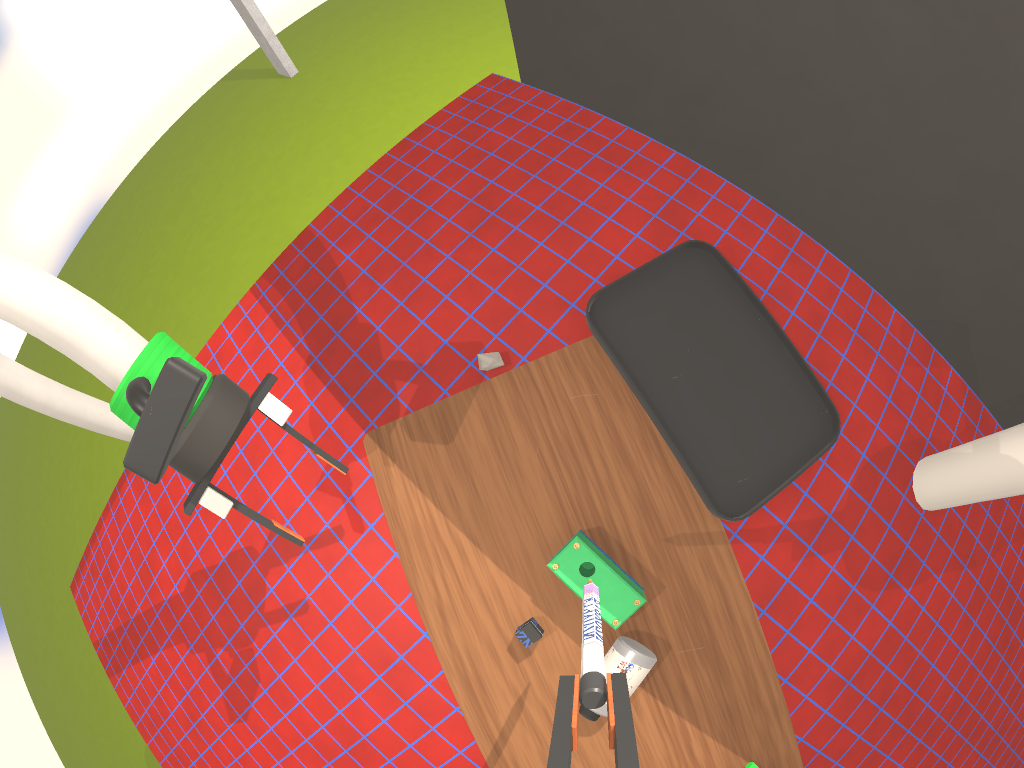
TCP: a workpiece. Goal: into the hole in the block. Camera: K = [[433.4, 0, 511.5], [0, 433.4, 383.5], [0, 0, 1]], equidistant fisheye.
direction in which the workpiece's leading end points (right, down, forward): [0.16, 0.12, 0.98]
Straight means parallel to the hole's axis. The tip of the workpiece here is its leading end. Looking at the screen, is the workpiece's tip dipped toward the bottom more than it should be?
No
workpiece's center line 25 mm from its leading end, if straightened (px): [588, 588]
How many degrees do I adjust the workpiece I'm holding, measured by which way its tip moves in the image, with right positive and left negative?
3°
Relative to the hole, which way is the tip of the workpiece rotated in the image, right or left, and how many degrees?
Left, 3 degrees
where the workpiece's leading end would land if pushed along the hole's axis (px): [593, 561]
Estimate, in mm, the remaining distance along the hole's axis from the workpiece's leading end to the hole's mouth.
Can't tell exactly when looking along the axis: about 59 to 96 mm. A look from the side would settle it.
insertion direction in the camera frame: [0.21, 0.23, 0.95]
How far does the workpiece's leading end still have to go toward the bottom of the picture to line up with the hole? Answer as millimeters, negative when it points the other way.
6.6
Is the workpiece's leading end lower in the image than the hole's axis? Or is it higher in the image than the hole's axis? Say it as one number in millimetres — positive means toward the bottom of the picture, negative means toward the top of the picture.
-6.6
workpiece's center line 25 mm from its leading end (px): [590, 592]
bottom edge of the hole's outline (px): [587, 577]
